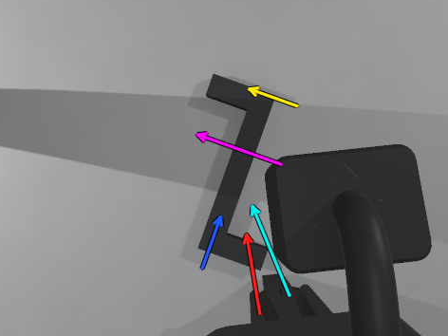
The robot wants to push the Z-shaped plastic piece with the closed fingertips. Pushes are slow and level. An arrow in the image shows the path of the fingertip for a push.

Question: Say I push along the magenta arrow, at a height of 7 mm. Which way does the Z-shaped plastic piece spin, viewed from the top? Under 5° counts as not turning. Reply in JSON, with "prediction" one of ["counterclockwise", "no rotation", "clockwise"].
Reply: {"prediction": "counterclockwise"}

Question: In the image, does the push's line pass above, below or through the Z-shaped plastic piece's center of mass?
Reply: Above it

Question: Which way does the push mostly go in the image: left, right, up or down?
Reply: left

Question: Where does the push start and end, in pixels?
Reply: From [280, 164] to [197, 134]
